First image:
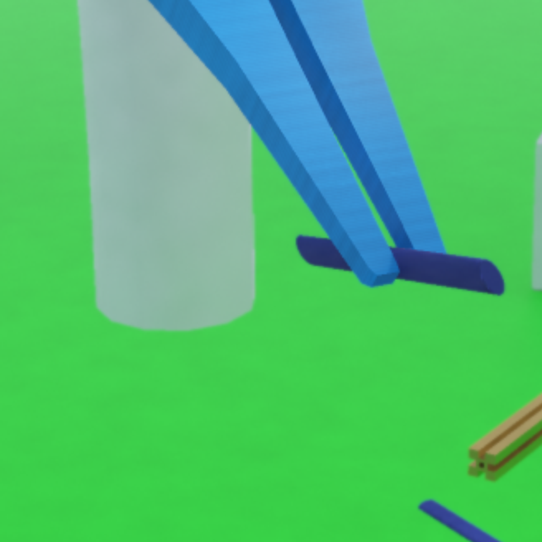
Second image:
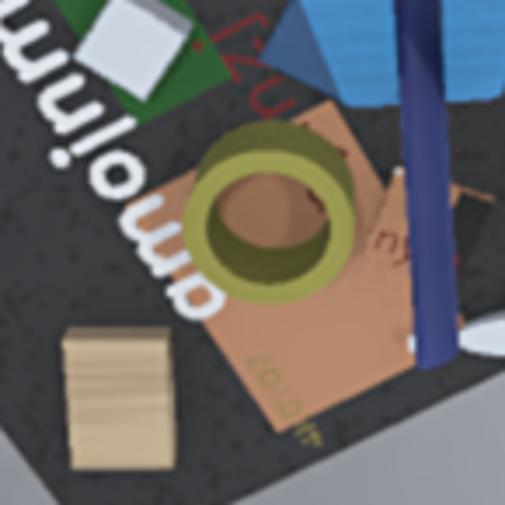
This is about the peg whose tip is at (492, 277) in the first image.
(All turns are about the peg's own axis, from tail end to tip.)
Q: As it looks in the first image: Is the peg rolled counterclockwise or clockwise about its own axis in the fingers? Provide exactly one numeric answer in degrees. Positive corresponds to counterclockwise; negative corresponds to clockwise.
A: 28.6
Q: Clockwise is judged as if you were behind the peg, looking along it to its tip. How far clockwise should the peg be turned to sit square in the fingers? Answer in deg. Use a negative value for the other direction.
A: -28.6
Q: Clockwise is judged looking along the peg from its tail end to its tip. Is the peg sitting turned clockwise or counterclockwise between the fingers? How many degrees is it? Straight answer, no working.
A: Clockwise, 28.6 deg
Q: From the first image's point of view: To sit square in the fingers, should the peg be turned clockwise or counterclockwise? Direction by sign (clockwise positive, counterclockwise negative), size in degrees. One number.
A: 28.6
